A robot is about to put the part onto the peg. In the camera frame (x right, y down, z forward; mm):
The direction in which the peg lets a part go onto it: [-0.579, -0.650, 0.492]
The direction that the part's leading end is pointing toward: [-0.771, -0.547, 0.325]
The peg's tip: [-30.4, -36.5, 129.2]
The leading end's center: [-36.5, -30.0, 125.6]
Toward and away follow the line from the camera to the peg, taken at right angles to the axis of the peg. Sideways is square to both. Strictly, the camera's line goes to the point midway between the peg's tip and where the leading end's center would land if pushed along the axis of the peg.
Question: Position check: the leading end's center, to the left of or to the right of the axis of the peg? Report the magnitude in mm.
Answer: Left, 9 mm
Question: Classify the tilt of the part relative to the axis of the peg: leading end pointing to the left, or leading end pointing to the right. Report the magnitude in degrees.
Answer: Left, 13 deg
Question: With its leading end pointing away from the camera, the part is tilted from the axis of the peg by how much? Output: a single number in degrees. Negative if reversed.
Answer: -10
